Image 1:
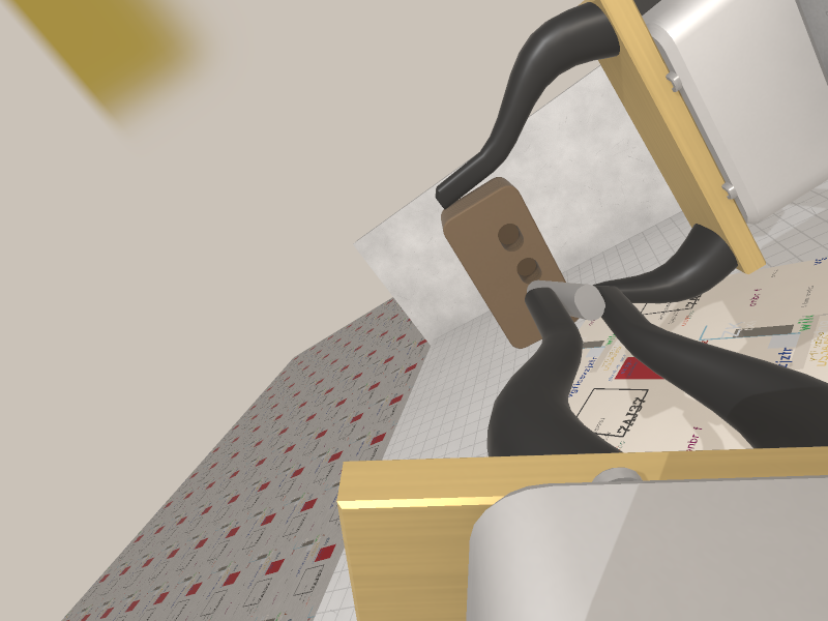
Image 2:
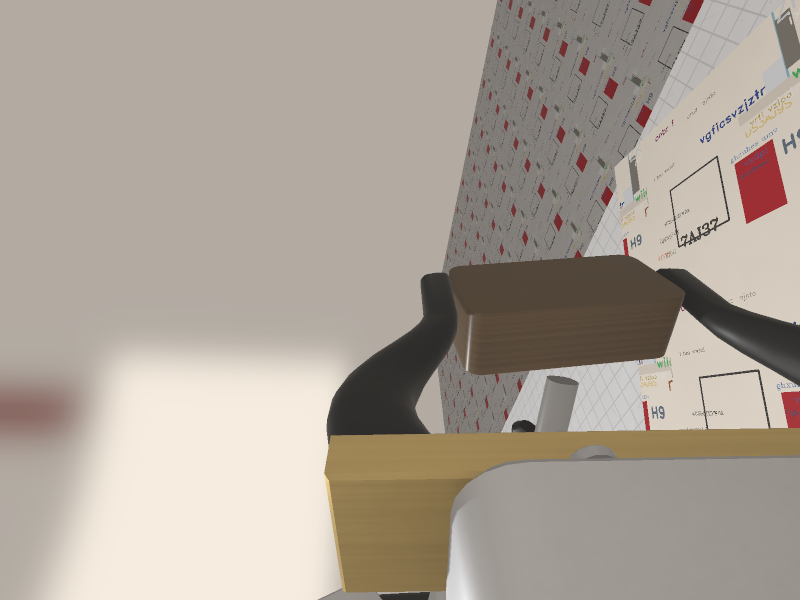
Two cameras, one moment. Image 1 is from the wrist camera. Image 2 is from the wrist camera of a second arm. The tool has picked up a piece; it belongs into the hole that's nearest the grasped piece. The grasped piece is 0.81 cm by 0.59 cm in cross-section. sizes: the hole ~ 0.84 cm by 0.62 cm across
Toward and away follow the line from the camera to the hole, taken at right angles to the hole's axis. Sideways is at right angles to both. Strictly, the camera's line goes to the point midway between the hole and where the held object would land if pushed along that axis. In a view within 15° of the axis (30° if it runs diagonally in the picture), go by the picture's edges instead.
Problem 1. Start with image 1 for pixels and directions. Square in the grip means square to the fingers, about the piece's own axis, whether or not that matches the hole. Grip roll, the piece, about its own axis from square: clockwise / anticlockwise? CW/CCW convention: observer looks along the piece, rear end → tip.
anticlockwise
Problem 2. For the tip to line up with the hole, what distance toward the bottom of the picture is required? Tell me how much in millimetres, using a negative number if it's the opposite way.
-2.6
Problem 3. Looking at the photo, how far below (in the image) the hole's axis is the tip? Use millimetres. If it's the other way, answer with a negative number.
2.6
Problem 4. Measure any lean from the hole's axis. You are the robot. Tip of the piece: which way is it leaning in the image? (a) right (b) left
b
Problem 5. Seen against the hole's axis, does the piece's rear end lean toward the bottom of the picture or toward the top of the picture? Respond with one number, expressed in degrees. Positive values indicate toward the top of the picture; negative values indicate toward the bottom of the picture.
19
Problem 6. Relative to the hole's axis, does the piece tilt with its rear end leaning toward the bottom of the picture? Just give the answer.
no
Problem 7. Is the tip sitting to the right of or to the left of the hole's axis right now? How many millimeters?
0.5 mm right
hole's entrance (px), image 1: [529, 271]
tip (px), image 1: [539, 294]
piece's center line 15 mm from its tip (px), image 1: [564, 298]
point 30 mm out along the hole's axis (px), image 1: [558, 316]
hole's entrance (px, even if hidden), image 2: [562, 347]
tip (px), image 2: [562, 380]
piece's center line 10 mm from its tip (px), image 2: [554, 416]
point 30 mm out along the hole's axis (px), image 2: [544, 437]
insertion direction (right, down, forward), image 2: [-0.02, -0.87, -0.49]
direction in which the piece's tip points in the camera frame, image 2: [0.15, -0.97, -0.19]
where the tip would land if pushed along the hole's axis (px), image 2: [570, 344]
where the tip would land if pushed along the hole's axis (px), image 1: [529, 279]
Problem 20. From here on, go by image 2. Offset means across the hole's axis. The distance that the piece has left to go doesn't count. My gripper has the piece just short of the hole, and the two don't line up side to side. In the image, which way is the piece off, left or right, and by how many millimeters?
Right, 1.6 mm
